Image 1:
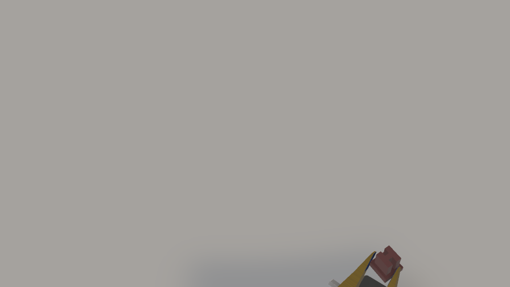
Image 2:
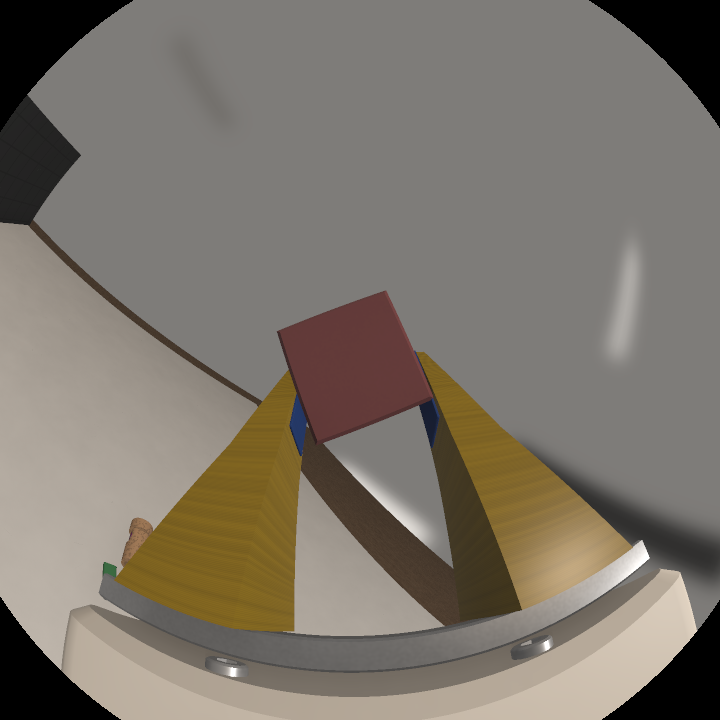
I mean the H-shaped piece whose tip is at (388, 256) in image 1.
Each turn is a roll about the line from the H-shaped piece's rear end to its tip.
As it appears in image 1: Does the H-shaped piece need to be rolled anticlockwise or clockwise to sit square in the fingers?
anticlockwise

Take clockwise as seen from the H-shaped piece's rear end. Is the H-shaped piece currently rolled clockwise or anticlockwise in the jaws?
anticlockwise

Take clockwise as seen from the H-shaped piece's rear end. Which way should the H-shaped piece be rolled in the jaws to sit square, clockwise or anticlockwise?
clockwise
